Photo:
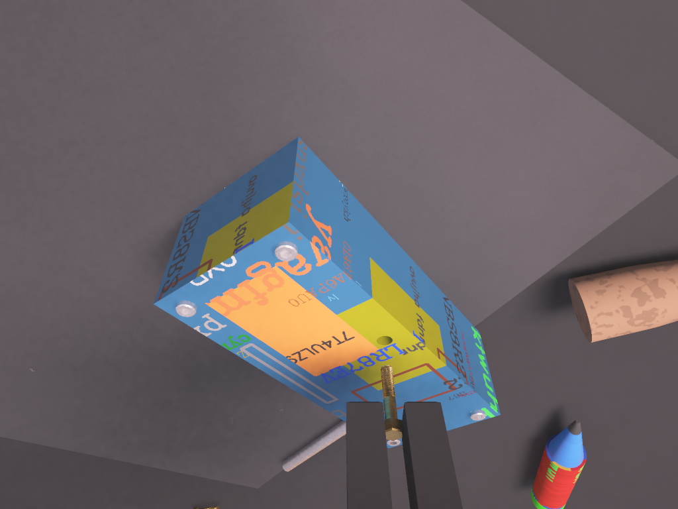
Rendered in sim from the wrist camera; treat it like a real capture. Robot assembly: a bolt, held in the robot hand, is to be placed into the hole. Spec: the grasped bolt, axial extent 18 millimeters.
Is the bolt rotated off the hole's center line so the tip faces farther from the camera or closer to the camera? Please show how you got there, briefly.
If it were straight, the bolt would be seen about 59° from end-on
It's seen about 53° from end-on
Its back end leans 59 - 53 = 6° closer to the camera, so its tip points farther from the camera
=> Farther
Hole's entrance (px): (384, 340)
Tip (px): (386, 368)
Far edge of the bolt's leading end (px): (386, 372)
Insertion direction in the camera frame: [0.00, -0.71, 0.71]
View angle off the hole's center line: 55°
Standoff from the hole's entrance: 7.7 mm
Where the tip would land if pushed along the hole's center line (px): (384, 342)
